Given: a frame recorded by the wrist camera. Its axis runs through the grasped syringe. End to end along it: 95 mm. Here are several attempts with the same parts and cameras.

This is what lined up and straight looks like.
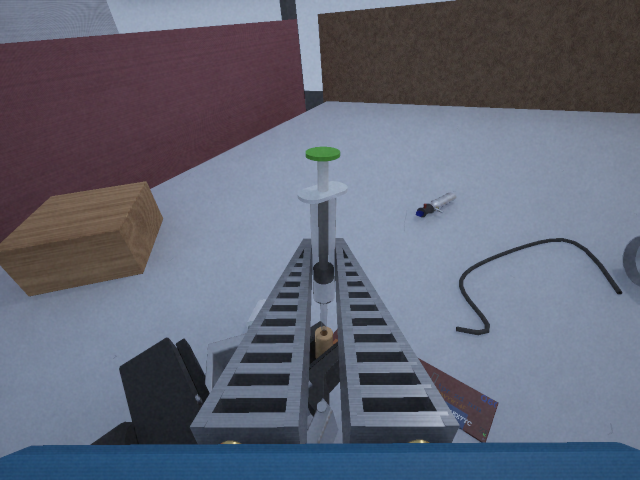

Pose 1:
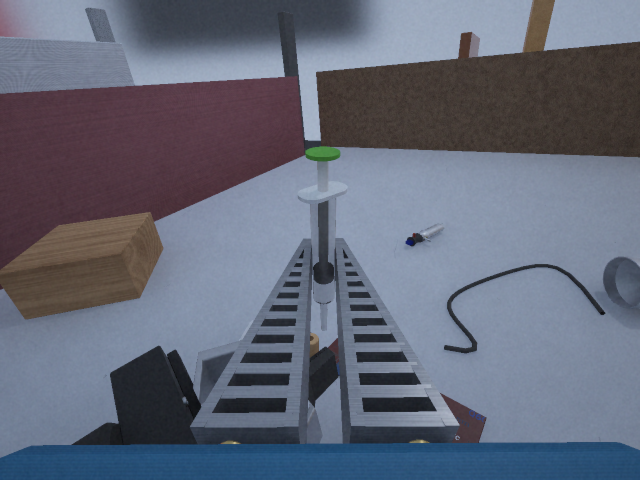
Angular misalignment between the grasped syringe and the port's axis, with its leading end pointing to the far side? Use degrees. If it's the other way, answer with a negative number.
8
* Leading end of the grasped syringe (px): (323, 328)

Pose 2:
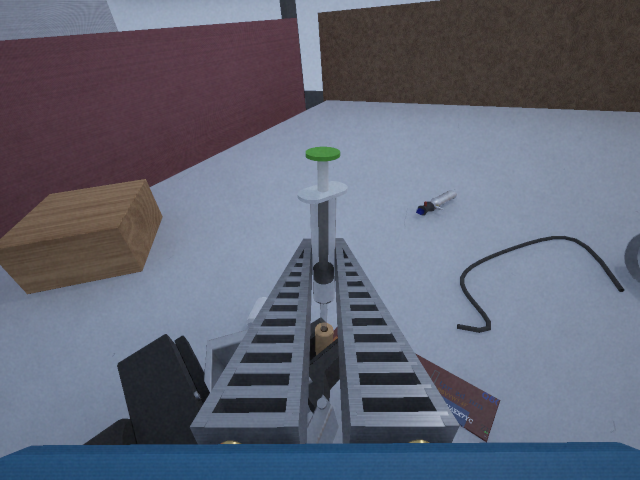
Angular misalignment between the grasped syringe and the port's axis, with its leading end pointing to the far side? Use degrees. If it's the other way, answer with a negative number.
0
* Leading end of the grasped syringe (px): (323, 328)

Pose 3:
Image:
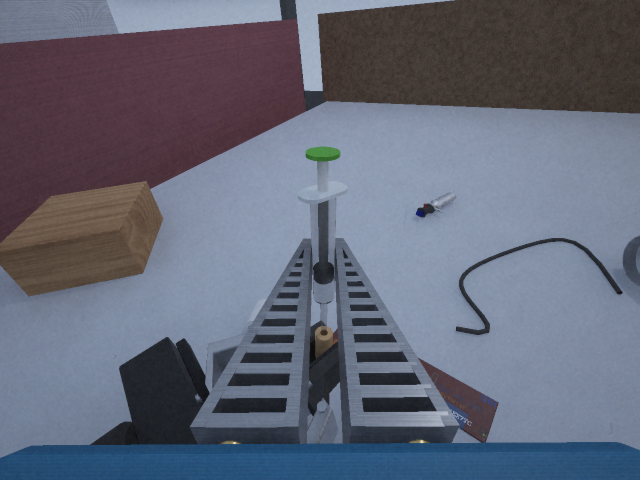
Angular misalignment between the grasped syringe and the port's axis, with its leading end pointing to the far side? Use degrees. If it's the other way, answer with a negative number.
0
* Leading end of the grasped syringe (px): (323, 328)

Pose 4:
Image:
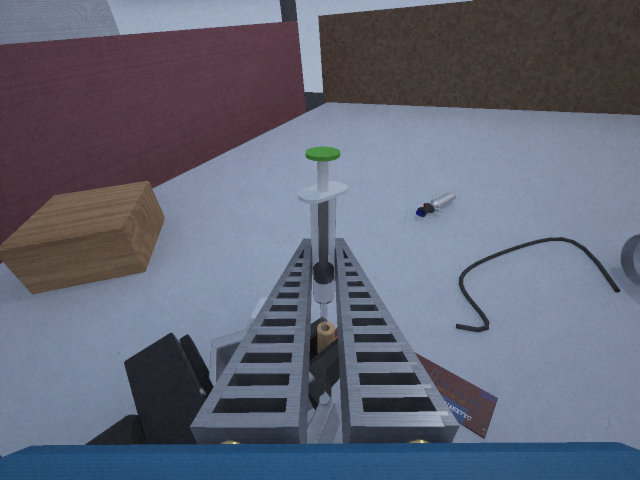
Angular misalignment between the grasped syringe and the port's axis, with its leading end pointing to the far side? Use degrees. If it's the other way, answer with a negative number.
0
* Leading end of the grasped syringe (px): (323, 328)

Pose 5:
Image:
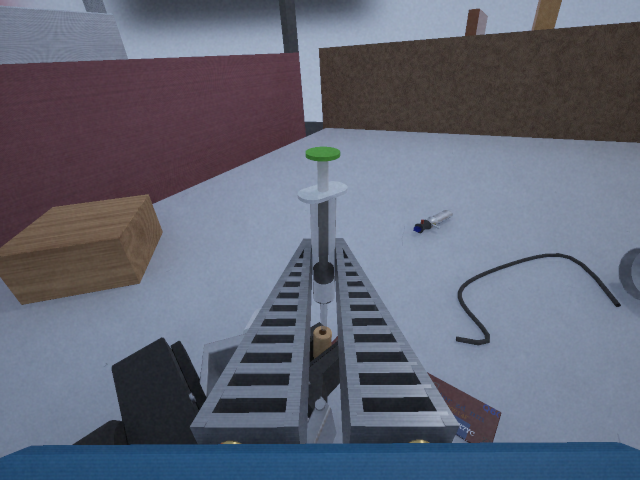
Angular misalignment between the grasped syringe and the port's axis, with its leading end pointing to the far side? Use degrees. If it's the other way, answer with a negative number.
5
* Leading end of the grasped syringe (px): (323, 328)

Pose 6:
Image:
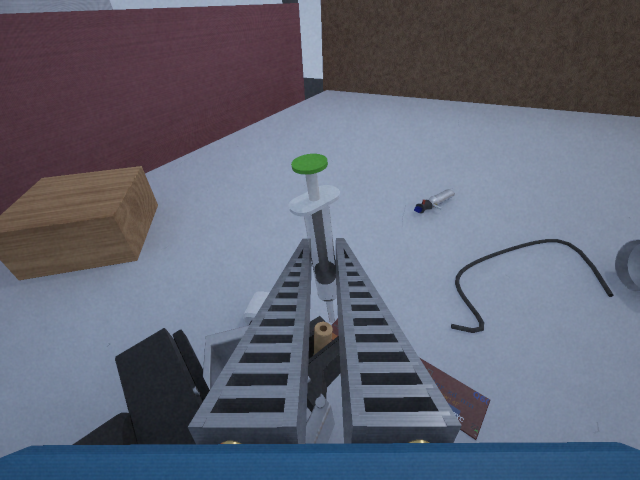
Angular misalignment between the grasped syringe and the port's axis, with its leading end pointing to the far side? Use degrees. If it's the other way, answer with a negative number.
6
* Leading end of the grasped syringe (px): (332, 320)

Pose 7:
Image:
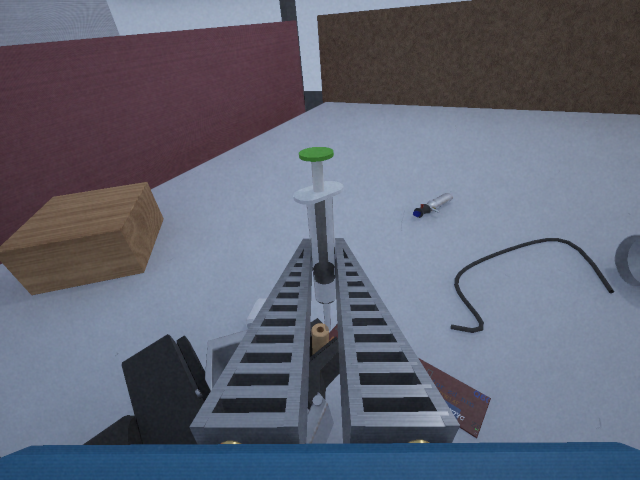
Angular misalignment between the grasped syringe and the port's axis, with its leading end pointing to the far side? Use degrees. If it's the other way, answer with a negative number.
0
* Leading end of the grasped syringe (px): (328, 328)
